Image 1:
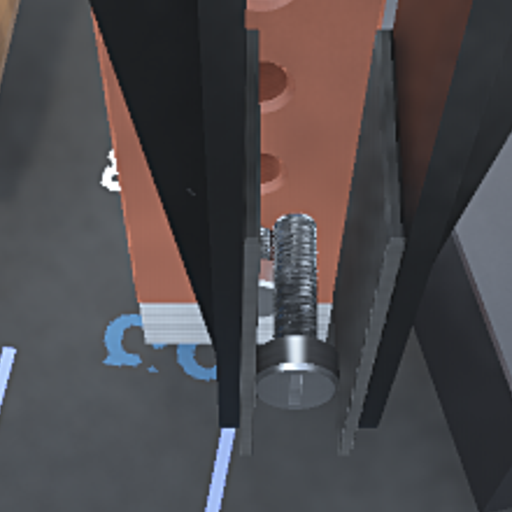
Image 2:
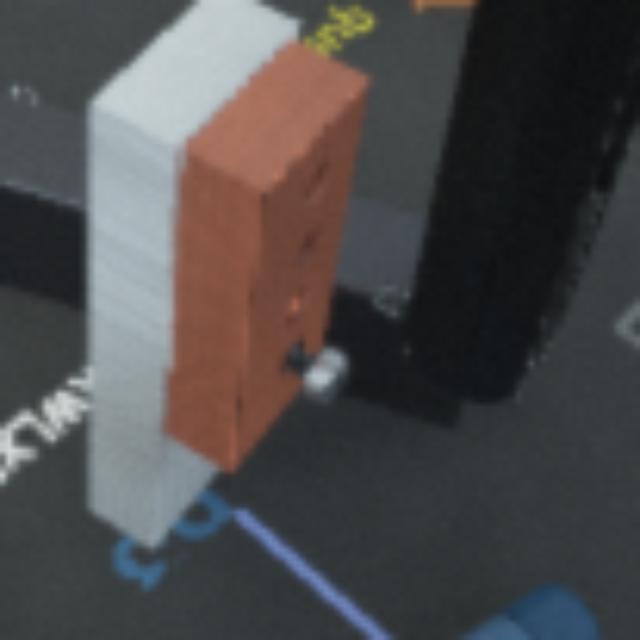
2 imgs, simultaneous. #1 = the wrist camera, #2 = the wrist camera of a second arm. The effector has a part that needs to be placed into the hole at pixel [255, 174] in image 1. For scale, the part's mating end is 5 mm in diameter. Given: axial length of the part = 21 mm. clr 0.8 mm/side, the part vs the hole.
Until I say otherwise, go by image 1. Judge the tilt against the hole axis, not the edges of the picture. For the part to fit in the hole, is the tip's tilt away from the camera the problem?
Yes

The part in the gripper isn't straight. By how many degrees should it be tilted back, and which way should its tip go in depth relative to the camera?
3°, tip toward the camera

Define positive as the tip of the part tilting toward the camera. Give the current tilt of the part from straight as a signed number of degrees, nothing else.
-3

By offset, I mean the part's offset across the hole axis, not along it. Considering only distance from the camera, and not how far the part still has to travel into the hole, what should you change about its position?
Move it farther from the camera

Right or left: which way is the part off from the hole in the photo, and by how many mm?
Right, 4.6 mm
